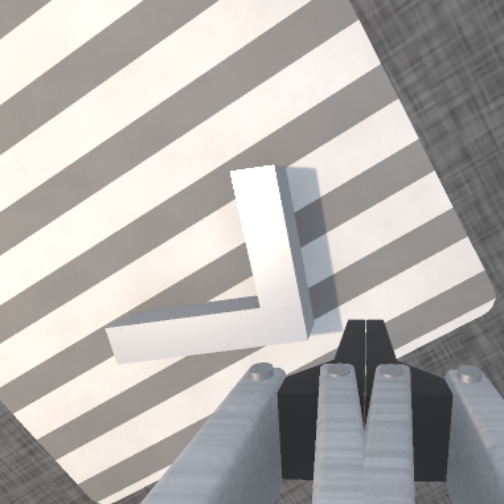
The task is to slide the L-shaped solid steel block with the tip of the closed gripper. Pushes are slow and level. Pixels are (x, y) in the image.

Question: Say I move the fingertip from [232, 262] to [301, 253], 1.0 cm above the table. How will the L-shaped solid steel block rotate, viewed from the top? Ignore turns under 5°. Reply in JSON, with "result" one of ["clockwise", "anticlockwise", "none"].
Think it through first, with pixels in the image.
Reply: In the image, it goes mostly right.
The center of mass is at [237, 291]. Projected to the push's height, it's at [240, 288].
The push's line passes above the center of mass.
Pushing right, above the center of mass, turns it clockwise.
Answer: {"result": "clockwise"}
